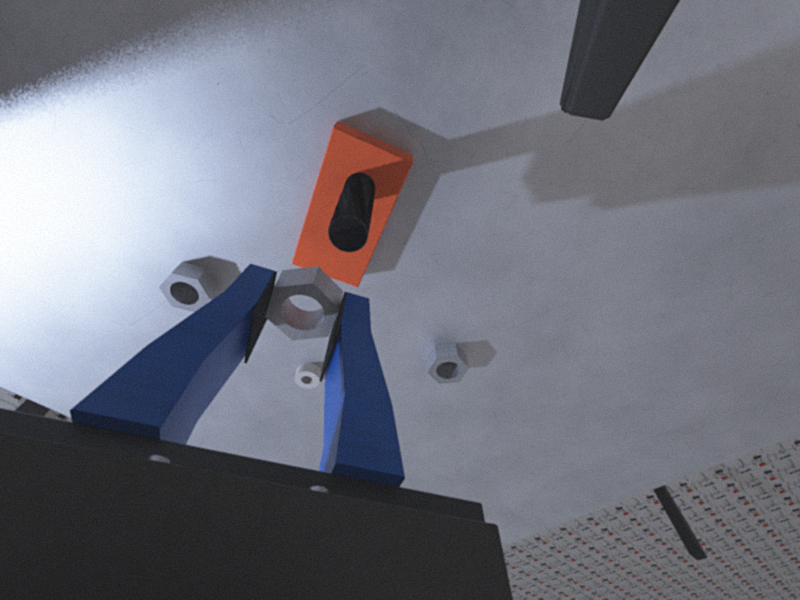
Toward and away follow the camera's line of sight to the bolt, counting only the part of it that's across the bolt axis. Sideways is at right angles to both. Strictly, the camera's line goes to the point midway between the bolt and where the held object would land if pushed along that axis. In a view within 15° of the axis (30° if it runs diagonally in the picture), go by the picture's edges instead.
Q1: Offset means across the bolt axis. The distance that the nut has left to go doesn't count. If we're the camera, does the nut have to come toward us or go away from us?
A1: toward us
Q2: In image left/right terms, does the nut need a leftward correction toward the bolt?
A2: No
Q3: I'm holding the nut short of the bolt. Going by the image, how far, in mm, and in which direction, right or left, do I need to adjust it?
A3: 7.8 mm, right
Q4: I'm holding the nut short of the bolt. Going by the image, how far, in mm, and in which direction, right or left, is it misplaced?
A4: 7.8 mm, left
